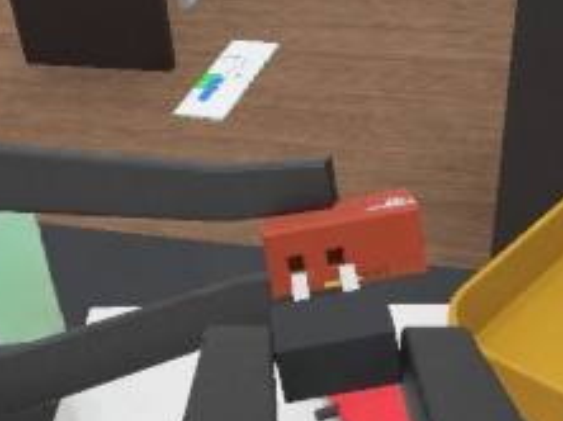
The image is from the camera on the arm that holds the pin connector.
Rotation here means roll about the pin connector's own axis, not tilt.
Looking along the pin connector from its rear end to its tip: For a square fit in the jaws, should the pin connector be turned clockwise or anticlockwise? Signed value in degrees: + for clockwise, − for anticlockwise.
11.8
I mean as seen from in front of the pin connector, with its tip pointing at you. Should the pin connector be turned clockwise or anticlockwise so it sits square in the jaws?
anticlockwise
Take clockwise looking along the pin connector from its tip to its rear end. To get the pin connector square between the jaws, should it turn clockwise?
no
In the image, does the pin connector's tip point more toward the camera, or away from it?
away
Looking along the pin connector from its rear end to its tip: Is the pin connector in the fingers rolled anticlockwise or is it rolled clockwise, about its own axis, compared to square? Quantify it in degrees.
11.8 degrees anticlockwise
